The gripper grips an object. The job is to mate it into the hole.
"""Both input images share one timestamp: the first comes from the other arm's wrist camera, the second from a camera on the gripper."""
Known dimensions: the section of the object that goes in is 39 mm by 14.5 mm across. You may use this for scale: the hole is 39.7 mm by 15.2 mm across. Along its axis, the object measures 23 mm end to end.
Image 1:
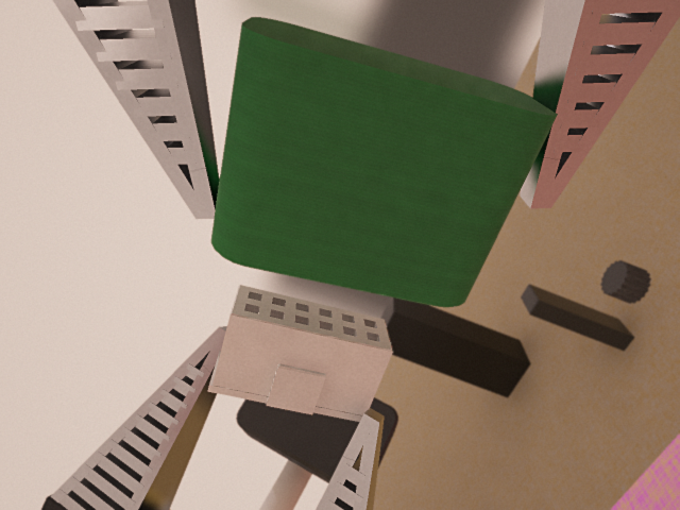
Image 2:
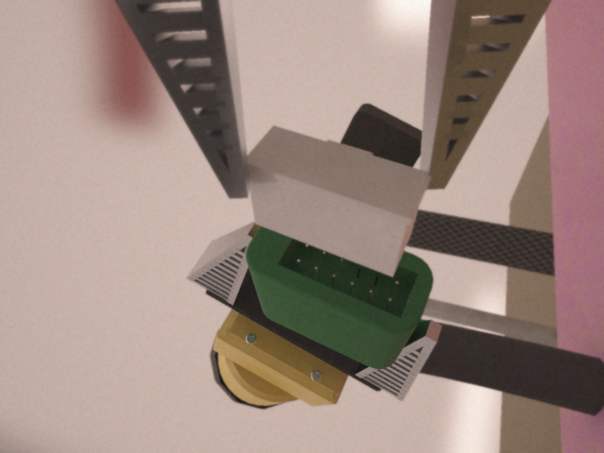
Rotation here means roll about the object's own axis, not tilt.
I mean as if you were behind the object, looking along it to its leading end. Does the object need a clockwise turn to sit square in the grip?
No

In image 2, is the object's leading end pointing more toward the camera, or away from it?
Away

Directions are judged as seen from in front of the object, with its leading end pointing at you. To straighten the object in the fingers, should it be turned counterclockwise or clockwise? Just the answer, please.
Clockwise

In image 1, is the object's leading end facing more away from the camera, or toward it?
Toward
